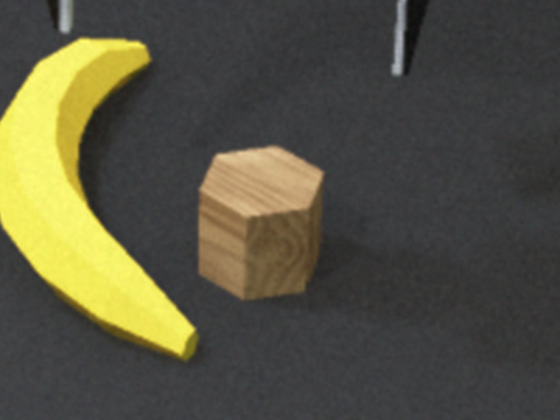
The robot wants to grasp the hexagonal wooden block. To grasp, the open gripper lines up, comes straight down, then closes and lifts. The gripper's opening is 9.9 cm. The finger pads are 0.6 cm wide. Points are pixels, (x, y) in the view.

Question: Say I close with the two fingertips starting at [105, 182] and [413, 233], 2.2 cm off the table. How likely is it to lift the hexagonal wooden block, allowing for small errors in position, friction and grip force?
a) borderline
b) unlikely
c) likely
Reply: c
